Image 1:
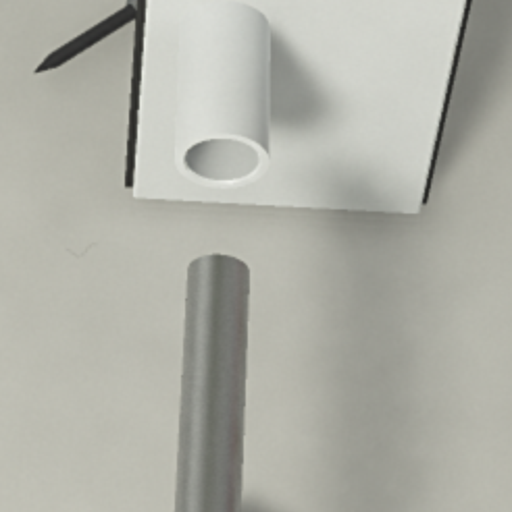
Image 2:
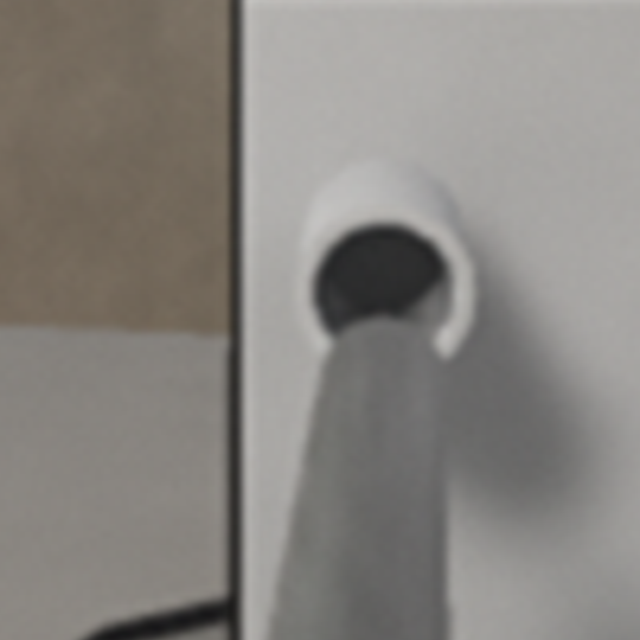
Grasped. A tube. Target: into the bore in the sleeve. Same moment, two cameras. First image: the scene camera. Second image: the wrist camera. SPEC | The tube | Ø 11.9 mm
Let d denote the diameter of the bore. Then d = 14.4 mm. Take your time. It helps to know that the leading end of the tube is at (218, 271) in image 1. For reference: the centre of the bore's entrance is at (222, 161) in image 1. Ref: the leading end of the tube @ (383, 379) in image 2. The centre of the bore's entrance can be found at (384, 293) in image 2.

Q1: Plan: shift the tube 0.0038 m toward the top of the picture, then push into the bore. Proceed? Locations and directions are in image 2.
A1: Yes. It's already straight, so go ahead.
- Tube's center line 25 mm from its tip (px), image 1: (213, 385)
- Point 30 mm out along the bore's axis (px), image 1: (219, 291)
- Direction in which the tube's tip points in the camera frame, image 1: [0.08, -0.77, 0.63]
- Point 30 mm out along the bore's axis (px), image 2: (384, 356)
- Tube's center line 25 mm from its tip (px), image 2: (377, 445)
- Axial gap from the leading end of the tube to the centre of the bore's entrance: 0.0231 m
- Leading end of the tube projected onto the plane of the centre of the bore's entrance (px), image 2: (383, 329)
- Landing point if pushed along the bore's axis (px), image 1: (220, 172)
